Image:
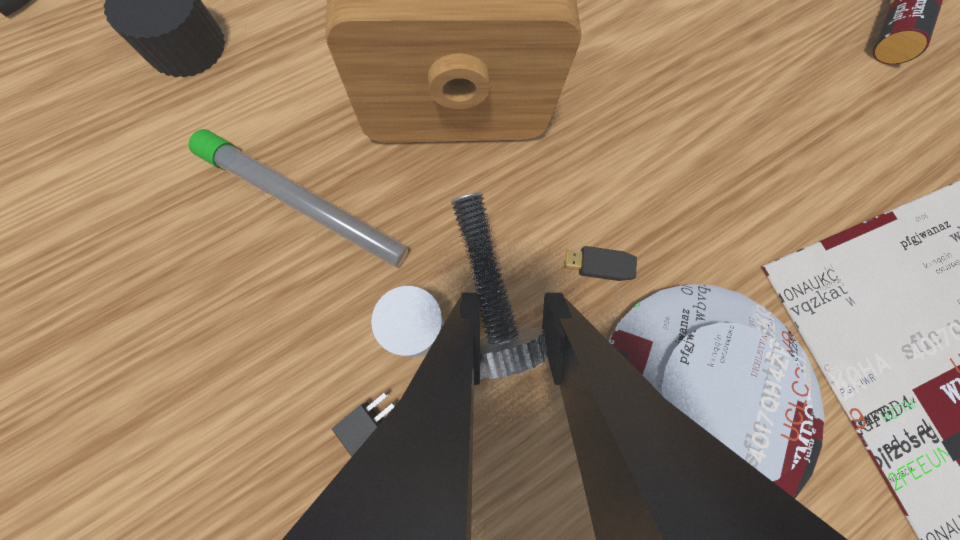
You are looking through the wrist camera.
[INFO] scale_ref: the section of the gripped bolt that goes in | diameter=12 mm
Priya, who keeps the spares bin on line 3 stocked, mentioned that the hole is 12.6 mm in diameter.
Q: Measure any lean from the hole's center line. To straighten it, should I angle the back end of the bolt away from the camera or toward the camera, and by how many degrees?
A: Toward the camera, 15 degrees
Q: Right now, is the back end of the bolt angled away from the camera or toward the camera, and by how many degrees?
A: Away from the camera, 15 degrees
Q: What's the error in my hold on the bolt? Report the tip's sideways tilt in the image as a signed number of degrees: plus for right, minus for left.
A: -11°
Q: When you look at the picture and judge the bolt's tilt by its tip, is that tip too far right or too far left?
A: The tip is too far left.
